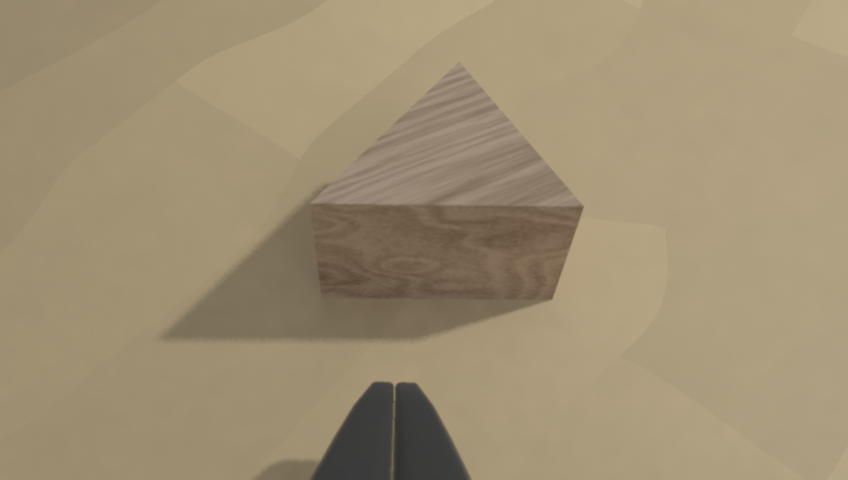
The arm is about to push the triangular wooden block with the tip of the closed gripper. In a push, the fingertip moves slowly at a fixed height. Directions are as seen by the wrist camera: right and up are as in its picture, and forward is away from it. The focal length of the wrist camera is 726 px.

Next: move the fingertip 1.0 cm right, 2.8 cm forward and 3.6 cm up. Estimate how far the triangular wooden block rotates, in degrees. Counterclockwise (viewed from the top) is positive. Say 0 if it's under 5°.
0

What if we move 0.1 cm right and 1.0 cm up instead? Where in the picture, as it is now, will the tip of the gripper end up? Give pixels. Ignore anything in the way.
(400, 352)

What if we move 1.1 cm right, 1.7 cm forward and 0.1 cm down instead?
(444, 389)
